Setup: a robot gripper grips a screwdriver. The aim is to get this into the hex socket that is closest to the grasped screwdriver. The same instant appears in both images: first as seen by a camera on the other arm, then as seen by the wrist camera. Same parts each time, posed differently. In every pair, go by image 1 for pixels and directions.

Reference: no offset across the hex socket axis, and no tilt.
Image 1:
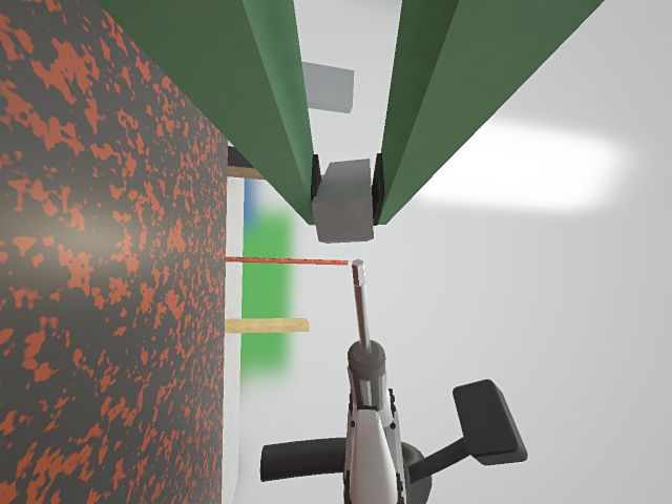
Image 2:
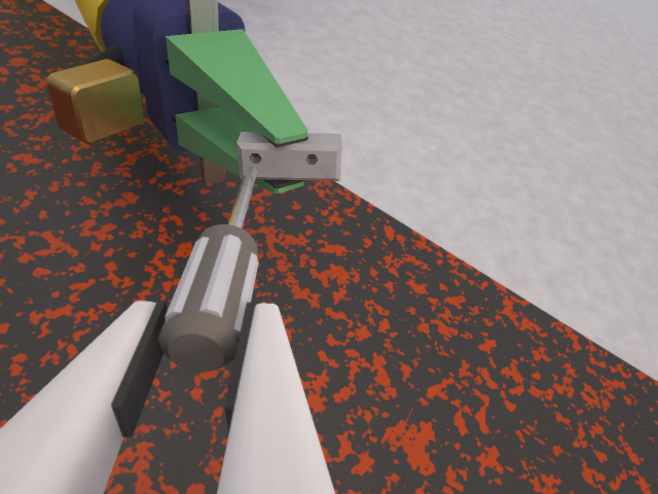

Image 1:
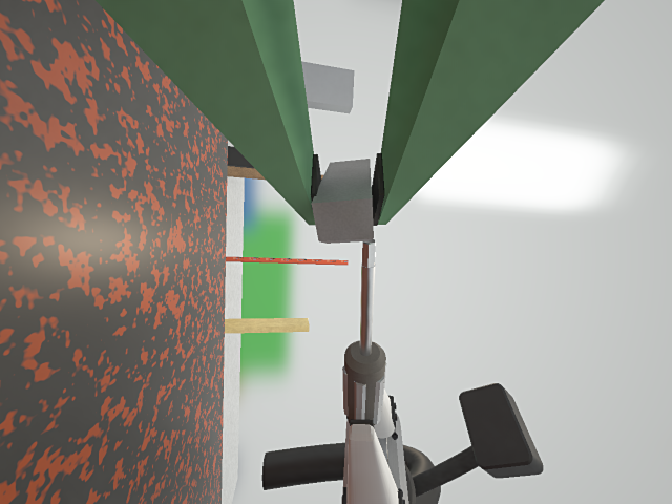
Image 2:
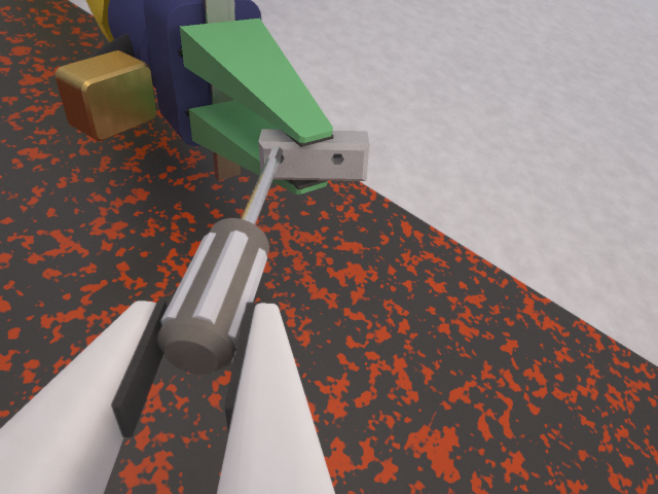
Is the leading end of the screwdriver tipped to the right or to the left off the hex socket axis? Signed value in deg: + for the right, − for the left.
5
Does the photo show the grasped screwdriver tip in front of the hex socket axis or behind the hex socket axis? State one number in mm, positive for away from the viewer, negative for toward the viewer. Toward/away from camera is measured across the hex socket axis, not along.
0.0
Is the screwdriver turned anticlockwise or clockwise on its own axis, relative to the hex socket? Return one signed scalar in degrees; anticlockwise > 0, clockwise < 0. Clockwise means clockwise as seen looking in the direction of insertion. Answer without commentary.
5
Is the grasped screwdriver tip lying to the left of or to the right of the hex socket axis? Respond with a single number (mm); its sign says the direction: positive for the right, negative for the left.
5.0
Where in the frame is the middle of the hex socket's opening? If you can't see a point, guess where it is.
[355, 233]
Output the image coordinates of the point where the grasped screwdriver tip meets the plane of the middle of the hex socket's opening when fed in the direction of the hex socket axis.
[368, 232]
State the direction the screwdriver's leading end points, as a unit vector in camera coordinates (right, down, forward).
[-0.02, -0.89, -0.46]
